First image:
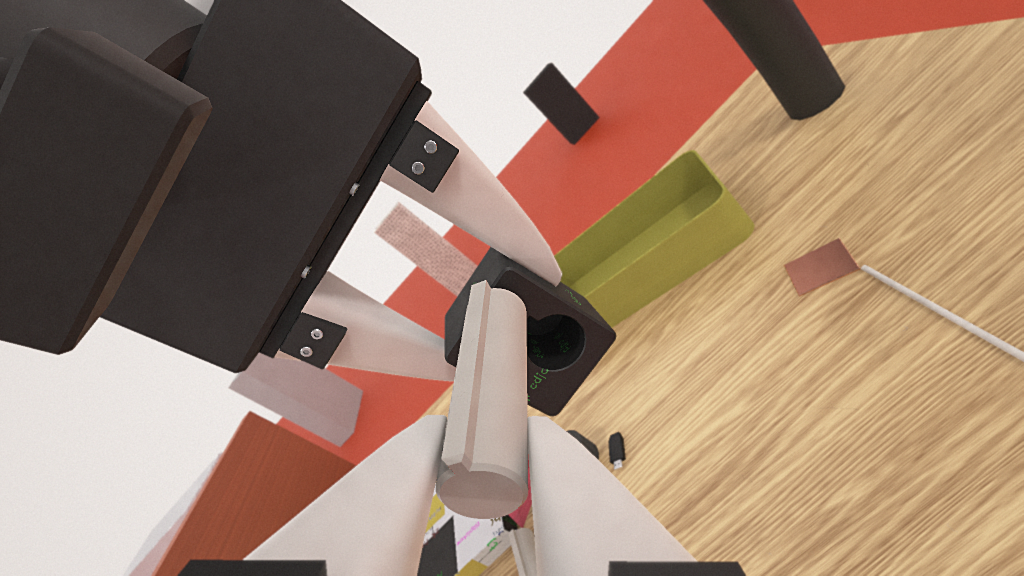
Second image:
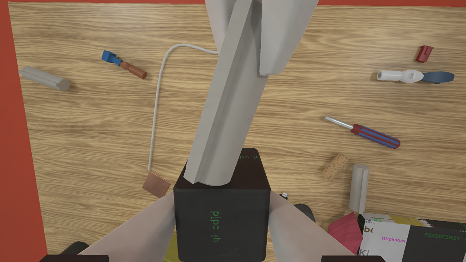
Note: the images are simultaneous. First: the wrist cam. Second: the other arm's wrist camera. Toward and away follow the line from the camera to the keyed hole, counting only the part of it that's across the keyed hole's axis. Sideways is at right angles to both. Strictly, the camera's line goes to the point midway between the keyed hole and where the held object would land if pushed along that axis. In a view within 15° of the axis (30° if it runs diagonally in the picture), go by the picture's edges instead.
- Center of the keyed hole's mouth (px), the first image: x=555, y=343
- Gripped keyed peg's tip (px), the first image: x=496, y=311
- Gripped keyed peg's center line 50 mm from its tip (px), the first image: x=487, y=418
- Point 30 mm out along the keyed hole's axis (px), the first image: x=576, y=381
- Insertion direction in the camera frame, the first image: [-0.15, -0.32, 0.94]
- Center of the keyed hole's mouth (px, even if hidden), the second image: x=214, y=159
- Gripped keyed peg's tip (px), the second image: x=208, y=173
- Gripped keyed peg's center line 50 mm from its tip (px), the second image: x=242, y=69
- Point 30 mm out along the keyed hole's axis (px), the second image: x=214, y=111
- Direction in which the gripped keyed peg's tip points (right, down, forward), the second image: [-0.32, 0.92, 0.24]
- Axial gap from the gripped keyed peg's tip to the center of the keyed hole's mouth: 5 mm
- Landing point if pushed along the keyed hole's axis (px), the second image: x=208, y=184
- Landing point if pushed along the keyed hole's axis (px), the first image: x=495, y=306

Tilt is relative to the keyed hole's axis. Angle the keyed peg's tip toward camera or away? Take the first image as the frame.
away

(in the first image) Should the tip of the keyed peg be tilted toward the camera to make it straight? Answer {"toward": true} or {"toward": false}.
{"toward": false}

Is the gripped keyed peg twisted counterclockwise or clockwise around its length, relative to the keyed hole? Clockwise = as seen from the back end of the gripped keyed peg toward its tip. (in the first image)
Clockwise

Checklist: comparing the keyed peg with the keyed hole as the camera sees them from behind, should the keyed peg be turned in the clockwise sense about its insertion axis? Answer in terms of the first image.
No

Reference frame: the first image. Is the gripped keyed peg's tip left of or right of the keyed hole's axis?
Left

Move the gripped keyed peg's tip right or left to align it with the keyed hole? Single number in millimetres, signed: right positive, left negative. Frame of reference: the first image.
16

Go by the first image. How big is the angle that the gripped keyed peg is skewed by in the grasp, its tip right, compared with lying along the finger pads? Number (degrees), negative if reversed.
1

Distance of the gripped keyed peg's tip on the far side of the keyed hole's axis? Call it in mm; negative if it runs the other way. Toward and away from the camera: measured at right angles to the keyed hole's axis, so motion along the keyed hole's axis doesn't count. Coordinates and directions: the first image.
-25

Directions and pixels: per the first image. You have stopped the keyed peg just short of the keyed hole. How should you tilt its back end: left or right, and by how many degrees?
Right, 14°

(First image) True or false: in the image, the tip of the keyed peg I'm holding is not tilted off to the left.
True

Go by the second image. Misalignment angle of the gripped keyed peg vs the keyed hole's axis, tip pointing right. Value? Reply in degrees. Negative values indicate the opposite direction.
-18

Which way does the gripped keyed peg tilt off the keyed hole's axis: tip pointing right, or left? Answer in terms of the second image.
Left
